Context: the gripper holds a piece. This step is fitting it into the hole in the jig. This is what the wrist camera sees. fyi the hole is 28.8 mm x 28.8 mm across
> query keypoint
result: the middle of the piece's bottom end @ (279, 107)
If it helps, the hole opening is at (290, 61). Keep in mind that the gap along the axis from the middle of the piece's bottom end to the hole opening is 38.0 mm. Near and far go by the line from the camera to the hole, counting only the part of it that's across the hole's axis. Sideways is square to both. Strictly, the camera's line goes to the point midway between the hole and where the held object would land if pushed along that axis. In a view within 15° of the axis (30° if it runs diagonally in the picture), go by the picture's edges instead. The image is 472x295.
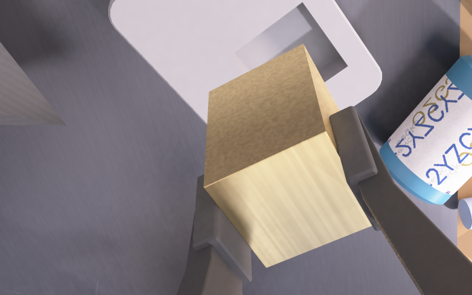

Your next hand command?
Swing the piece's back end 6 deg right, pivoting on its leading end. Roll it 7 deg counterclockwise, as seen from its back end. Shift the piece 8 mm right and 8 mm farther from the camera. Then push it straight in.
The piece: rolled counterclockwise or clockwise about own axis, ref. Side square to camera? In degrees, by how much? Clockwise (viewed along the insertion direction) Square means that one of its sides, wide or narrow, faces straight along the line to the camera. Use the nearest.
20 deg counterclockwise
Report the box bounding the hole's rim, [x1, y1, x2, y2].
[230, 2, 348, 113]
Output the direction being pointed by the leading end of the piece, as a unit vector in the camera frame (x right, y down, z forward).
[-0.01, -0.57, 0.82]
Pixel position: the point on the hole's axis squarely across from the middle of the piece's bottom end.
(315, 118)
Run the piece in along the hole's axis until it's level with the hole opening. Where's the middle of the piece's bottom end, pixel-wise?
(259, 51)
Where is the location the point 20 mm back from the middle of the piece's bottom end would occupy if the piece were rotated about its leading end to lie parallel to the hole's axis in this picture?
(293, 148)
